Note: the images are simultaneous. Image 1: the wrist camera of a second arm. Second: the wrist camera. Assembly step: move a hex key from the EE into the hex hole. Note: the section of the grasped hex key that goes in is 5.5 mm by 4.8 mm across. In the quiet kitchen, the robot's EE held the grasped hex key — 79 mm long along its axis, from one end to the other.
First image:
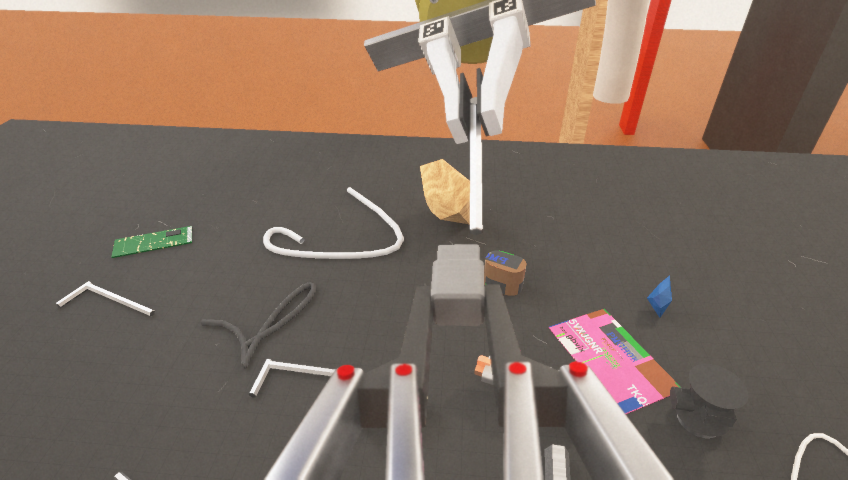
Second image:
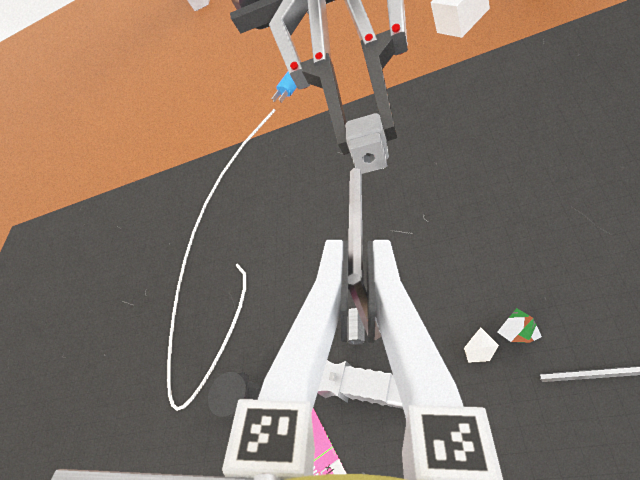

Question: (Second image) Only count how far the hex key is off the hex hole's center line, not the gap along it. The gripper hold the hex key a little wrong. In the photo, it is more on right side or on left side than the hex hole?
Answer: Left side
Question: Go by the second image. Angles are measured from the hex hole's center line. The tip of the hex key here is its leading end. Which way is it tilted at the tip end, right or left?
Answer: right
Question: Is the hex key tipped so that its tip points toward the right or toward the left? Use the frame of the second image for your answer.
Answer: Its tip points toward the right.
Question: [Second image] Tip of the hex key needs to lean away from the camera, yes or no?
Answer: No
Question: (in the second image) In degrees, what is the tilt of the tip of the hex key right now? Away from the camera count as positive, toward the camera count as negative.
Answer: +7°
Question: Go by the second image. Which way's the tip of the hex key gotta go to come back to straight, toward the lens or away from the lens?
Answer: Toward
